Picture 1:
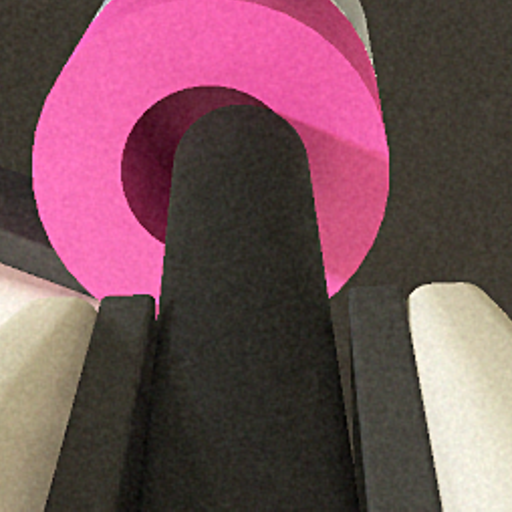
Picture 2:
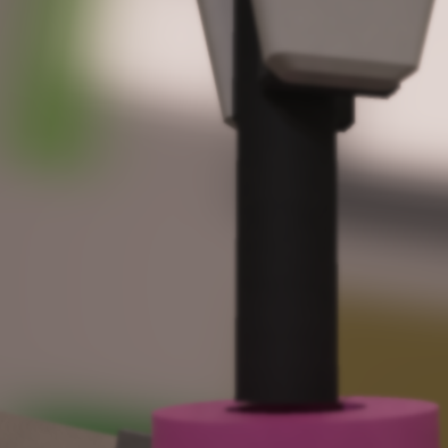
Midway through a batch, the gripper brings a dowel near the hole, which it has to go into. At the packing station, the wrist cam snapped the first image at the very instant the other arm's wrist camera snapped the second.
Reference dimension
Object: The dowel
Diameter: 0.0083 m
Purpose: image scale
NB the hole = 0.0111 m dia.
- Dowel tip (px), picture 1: (241, 169)
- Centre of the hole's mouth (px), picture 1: (210, 172)
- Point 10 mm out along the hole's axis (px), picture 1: (199, 231)
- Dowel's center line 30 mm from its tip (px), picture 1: (246, 419)
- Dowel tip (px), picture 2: (286, 401)
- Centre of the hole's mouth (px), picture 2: (295, 407)
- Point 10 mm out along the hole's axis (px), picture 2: (293, 279)
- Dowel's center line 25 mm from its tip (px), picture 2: (286, 97)
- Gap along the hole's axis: 0.3 mm
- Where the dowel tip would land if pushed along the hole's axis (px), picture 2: (286, 405)
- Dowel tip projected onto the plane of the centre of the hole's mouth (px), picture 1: (241, 167)
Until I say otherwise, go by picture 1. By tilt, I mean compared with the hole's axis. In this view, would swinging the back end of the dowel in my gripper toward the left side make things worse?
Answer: No
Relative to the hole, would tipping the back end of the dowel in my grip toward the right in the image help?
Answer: No
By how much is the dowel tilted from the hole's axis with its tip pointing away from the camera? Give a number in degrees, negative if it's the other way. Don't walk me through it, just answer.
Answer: -1.2
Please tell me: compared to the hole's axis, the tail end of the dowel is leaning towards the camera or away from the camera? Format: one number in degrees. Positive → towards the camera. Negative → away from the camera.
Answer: -1.2
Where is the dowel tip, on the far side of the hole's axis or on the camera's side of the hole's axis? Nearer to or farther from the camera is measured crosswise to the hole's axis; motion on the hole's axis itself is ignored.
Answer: Camera's side
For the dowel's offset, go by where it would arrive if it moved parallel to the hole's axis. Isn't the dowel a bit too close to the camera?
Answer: Yes
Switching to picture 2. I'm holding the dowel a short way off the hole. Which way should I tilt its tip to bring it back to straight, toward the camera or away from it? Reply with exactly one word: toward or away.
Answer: away
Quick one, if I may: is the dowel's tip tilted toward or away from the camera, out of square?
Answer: Toward
